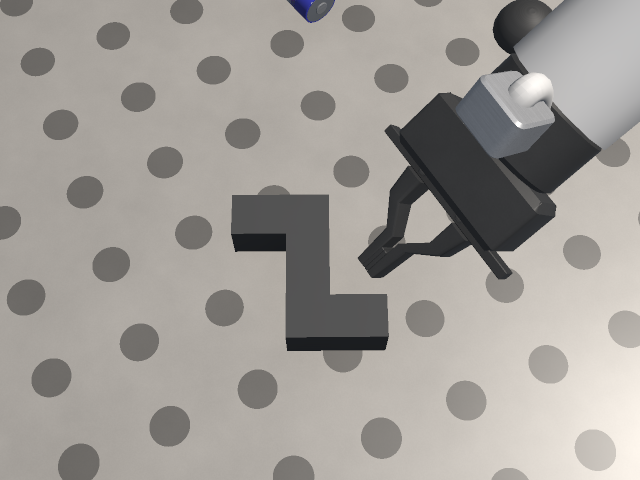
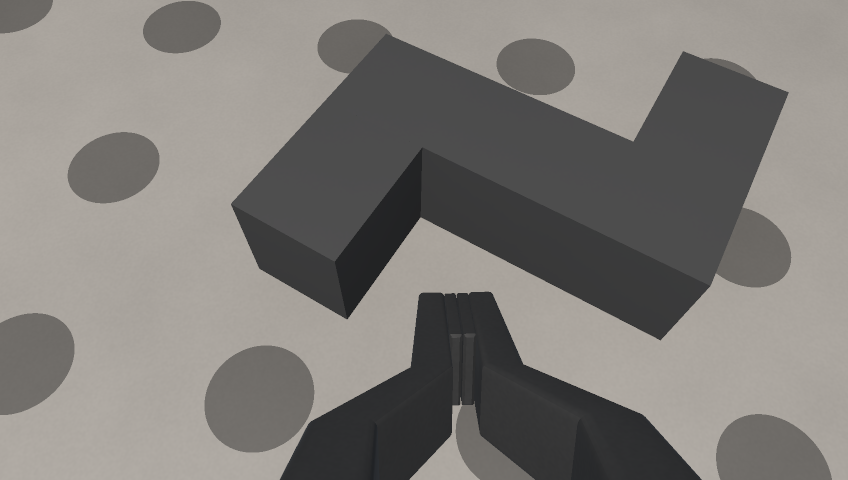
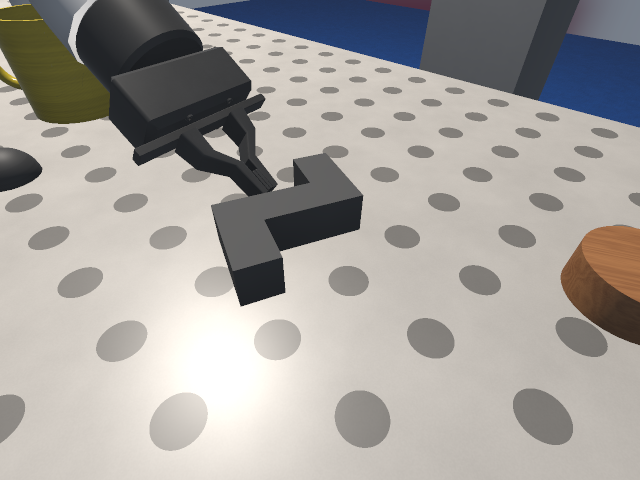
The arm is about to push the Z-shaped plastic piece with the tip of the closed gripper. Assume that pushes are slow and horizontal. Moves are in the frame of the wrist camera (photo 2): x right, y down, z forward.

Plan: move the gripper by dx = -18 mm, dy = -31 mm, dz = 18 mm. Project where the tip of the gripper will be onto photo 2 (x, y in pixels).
[374, 186]

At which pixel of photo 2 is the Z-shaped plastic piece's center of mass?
[519, 182]

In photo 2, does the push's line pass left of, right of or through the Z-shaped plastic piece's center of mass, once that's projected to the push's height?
Left of it

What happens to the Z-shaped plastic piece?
It slides, and turns clockwise by about 20° (seen from above).

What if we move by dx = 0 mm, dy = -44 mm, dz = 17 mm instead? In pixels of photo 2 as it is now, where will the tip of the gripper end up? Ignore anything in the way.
[451, 127]

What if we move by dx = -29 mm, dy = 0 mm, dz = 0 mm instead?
[316, 325]

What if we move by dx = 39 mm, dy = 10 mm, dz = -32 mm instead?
[713, 415]

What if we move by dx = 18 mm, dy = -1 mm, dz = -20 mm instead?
[561, 337]

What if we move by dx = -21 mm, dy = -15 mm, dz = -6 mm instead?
[352, 256]

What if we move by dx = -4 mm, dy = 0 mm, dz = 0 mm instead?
[436, 325]
